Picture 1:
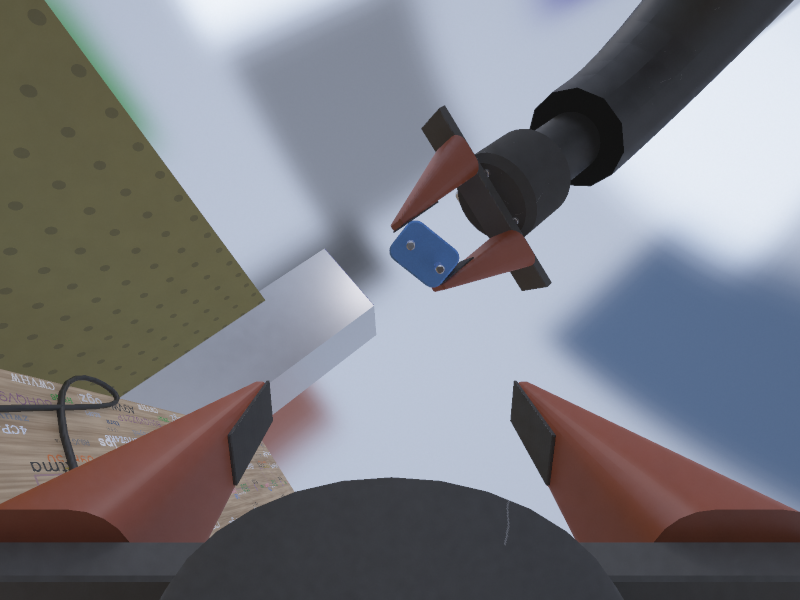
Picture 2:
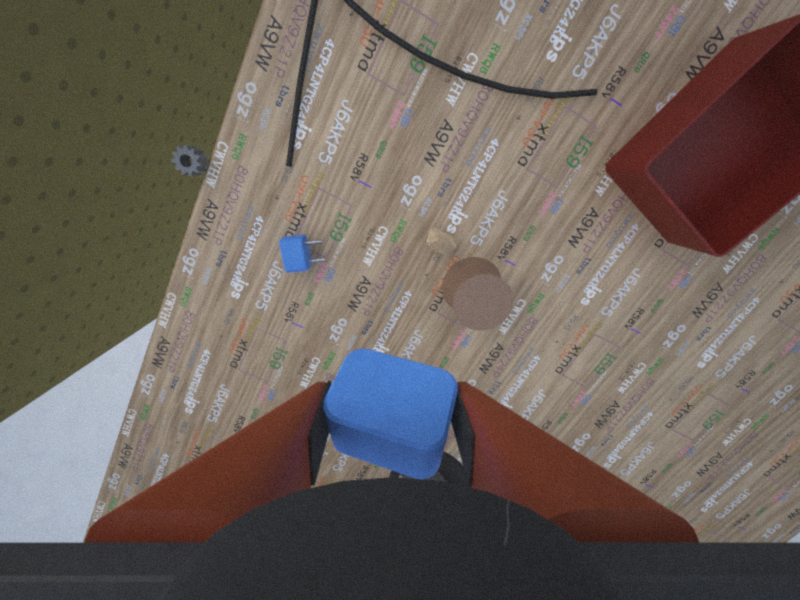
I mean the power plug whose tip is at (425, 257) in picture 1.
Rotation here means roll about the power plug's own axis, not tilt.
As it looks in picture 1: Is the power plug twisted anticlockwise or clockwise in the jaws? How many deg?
Anticlockwise, 18°
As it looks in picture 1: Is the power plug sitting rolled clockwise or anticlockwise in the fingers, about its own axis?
Anticlockwise
